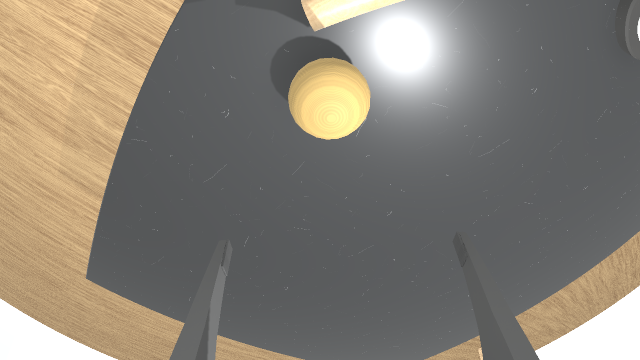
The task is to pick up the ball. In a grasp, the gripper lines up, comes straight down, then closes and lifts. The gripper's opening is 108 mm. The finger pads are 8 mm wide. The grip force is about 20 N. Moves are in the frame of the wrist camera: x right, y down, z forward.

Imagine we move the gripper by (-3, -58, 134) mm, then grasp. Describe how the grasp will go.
The fingers miss it, and close on air.
